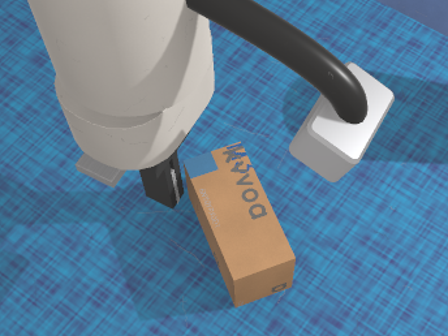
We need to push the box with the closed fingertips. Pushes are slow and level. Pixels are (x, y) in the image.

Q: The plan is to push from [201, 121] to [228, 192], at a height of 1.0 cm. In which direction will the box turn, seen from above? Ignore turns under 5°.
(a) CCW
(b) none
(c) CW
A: b
